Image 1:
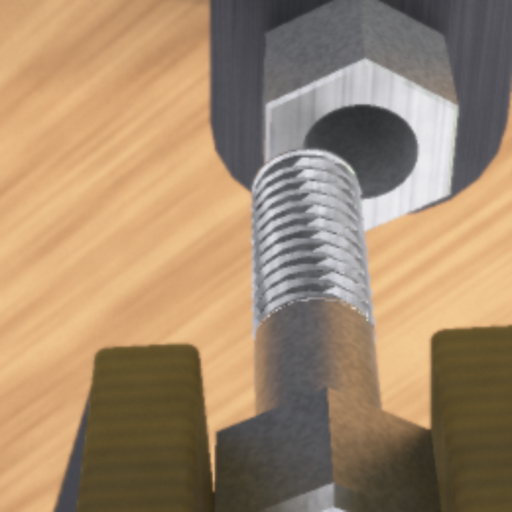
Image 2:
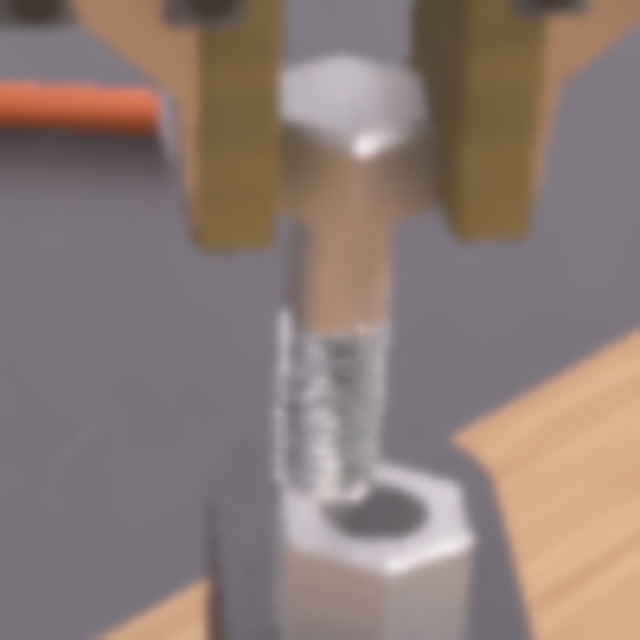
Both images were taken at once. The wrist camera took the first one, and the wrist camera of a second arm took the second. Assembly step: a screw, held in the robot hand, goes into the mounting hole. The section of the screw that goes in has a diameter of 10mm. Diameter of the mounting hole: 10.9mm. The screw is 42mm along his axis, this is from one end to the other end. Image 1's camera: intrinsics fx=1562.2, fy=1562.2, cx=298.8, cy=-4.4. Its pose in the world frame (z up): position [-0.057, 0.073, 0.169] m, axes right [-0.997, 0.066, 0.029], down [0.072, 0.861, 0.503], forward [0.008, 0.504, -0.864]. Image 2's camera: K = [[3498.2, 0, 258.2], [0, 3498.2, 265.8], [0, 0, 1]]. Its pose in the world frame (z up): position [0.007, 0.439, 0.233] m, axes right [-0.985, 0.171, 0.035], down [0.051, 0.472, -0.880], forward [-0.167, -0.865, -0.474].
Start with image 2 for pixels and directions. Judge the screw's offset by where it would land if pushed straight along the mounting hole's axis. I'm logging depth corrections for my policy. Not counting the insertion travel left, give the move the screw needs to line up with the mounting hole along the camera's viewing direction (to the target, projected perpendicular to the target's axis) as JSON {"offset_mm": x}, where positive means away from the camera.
{"offset_mm": 1.3}
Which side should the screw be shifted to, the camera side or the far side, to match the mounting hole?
The far side, 1.3 mm.
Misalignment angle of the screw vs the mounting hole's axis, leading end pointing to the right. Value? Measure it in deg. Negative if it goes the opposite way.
-1
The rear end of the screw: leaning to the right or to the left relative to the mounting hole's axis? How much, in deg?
right, 1 degree
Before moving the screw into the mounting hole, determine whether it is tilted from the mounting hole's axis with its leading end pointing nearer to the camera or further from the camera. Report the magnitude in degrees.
further, 3 degrees
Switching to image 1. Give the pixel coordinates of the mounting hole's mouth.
[360, 152]
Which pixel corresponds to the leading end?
[305, 188]
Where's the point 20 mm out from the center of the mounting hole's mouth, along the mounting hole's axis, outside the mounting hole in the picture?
[375, 297]
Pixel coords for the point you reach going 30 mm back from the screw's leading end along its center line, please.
[320, 449]
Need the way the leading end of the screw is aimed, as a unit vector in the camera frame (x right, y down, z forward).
[-0.03, -0.54, 0.84]
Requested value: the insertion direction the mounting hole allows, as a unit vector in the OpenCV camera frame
[-0.03, -0.50, 0.86]
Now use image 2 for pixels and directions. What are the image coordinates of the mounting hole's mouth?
[375, 511]
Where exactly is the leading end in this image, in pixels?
[324, 475]
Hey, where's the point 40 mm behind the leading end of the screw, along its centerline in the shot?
[348, 110]
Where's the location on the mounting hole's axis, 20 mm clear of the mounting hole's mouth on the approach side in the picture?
[385, 332]
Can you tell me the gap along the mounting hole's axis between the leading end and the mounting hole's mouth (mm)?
4.6 mm
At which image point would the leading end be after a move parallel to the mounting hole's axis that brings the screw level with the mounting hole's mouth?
[322, 515]
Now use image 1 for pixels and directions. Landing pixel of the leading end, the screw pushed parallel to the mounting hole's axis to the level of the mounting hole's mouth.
[304, 158]
